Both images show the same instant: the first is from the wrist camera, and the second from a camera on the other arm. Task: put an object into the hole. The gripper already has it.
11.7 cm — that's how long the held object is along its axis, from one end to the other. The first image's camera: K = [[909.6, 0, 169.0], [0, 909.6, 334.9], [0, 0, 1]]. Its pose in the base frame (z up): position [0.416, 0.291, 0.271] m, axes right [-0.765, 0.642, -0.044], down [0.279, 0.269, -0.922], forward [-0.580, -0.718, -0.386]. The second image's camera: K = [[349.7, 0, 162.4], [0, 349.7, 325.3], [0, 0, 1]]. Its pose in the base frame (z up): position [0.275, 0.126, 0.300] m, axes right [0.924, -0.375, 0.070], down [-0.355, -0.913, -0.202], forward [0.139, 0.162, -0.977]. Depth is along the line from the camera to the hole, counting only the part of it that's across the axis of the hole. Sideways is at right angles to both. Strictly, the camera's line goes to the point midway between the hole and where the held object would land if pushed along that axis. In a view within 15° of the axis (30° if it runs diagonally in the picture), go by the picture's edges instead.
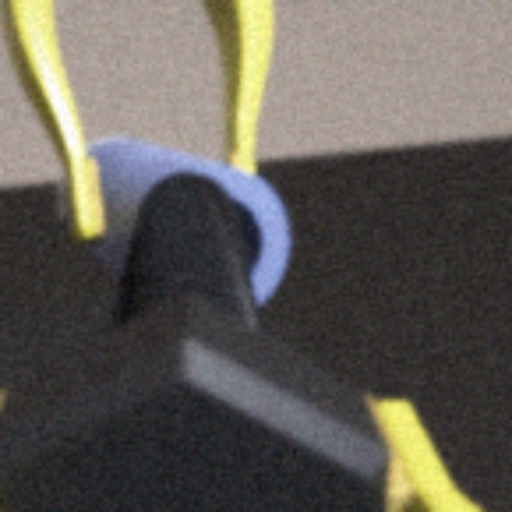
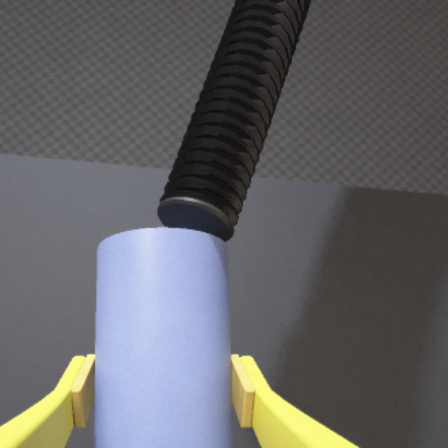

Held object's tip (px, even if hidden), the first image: (187, 219)
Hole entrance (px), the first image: (214, 247)
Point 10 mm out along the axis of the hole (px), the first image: (232, 256)
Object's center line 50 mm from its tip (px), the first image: (186, 297)
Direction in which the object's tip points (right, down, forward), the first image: [0.02, -0.35, 0.94]
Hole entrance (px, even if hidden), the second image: (162, 252)
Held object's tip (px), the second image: (193, 225)
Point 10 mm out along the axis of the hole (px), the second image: (162, 216)
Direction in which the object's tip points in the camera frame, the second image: [-0.33, 0.93, -0.17]
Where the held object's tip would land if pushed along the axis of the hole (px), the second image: (193, 243)
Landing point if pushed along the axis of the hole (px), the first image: (180, 215)

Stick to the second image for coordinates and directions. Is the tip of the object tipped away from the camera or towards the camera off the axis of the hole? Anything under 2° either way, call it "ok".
Towards

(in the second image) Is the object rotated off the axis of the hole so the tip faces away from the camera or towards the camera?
Towards

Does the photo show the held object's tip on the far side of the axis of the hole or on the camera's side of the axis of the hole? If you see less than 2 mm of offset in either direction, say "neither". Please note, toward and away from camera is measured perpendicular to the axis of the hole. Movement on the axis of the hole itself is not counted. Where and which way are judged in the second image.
Camera's side

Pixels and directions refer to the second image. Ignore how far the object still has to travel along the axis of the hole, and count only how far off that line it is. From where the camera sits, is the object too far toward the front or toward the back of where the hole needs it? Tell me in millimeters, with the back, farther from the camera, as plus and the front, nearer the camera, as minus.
-6.6 mm
